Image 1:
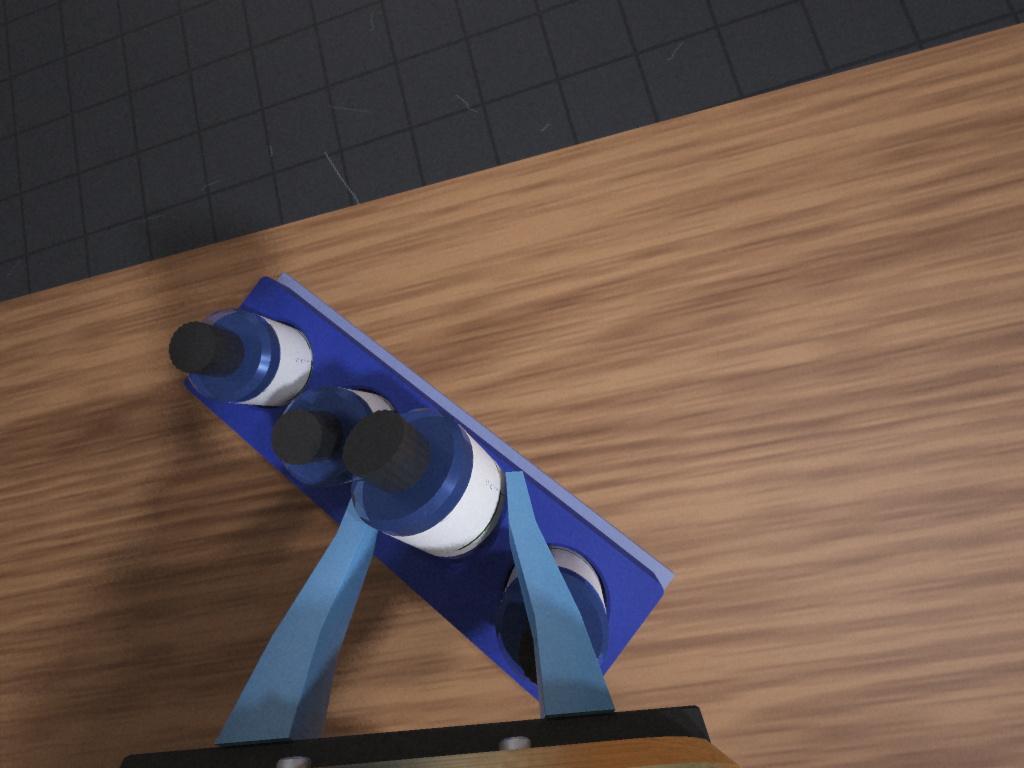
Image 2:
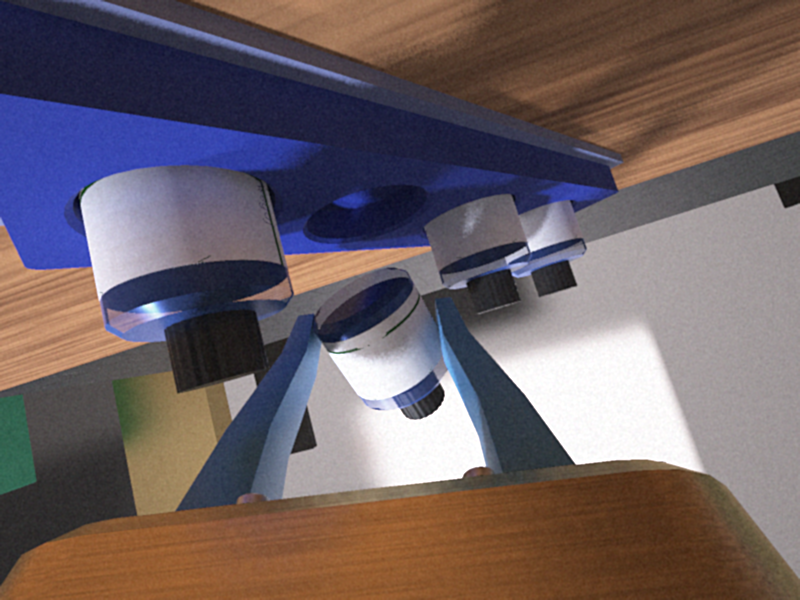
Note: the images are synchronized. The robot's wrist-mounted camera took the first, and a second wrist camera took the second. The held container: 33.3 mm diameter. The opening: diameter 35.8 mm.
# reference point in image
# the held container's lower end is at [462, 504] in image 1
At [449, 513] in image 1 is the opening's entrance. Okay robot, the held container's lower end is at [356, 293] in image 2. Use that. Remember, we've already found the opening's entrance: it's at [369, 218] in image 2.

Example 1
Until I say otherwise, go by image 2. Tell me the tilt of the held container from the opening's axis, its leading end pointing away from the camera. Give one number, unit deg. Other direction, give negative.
-28
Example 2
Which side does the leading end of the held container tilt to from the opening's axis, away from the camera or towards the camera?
Towards
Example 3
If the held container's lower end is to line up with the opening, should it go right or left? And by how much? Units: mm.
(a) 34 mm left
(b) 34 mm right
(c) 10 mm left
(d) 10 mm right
d
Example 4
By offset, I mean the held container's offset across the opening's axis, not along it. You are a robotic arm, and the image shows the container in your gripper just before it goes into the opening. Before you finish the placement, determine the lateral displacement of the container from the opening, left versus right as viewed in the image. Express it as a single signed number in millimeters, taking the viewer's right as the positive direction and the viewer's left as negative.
-10 mm
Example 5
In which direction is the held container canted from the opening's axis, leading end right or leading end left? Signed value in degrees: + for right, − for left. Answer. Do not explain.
-14
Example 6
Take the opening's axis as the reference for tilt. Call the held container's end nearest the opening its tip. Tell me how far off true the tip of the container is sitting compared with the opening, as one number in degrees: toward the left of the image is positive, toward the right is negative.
14°
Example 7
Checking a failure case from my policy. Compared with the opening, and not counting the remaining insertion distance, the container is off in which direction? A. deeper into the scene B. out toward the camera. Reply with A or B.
A
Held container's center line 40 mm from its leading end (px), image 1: [387, 451]
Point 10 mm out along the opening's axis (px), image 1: [440, 519]
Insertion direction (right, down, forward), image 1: [0.13, 0.10, 0.99]
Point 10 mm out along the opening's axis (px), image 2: [378, 250]
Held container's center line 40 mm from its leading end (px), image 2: [416, 389]
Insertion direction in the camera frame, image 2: [-0.28, -0.95, 0.12]
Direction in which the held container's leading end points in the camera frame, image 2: [-0.46, -0.81, -0.37]
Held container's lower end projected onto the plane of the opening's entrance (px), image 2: [340, 234]
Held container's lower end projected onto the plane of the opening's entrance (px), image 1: [475, 494]
